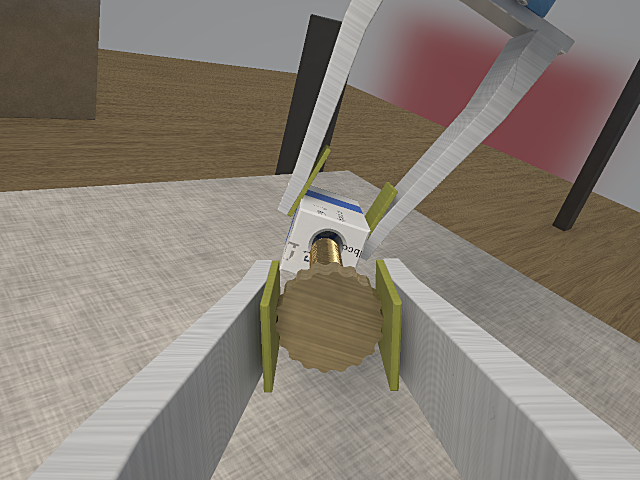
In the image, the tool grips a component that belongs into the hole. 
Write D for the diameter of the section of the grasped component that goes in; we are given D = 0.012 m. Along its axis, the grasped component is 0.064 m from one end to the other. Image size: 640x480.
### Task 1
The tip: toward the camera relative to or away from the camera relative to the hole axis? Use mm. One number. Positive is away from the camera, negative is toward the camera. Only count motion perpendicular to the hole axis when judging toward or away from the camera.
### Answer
+1.6

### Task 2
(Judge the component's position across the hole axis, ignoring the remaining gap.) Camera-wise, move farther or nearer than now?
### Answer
Nearer

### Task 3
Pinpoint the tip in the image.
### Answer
[325, 252]

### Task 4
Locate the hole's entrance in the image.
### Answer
[327, 247]

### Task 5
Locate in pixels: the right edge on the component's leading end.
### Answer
[339, 251]

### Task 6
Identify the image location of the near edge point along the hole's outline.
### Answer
[326, 231]

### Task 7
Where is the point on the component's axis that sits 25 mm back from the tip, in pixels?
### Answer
[326, 273]

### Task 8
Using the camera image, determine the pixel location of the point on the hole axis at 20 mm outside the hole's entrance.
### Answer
[329, 263]

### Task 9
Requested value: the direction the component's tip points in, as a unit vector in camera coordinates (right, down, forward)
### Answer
[-0.01, -0.26, 0.96]

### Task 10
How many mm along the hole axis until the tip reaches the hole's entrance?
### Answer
1.0 mm

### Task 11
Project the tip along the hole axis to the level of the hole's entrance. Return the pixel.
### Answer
[325, 251]

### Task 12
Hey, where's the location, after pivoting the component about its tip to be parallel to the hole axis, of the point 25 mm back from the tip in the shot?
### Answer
[326, 273]
